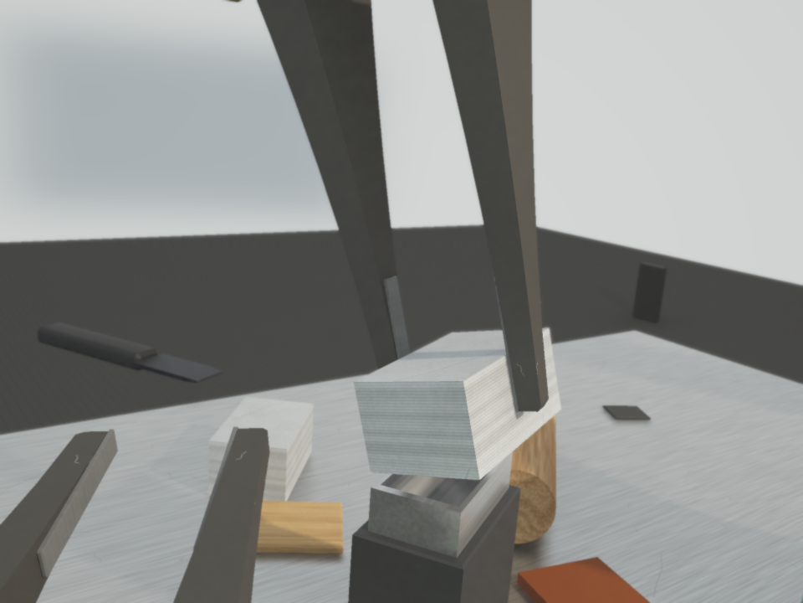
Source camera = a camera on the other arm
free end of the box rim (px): [446, 467]
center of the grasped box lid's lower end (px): [471, 439]
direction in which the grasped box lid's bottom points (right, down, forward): [0.17, 0.98, 0.14]
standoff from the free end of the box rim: 9.7 mm
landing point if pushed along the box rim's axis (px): [467, 476]
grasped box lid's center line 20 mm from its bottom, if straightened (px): [478, 361]

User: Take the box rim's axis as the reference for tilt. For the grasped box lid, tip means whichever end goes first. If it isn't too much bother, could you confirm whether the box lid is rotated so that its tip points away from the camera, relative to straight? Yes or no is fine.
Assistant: No

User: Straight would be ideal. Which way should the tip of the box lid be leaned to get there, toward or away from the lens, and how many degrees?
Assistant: Away from the lens, 4°

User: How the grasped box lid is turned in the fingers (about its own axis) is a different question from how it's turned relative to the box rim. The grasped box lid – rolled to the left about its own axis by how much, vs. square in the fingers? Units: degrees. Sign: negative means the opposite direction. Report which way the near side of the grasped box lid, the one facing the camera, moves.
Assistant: 1

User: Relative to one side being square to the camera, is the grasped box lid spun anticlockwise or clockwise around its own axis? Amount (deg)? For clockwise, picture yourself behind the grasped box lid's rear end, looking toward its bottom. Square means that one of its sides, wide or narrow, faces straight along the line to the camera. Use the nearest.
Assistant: clockwise, 31°

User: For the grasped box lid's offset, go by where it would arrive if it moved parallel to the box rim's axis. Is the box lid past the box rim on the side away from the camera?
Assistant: No

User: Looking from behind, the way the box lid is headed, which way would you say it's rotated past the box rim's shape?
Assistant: Clockwise.

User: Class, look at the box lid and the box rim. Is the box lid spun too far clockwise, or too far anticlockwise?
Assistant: clockwise
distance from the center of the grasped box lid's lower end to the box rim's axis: 6.6 mm
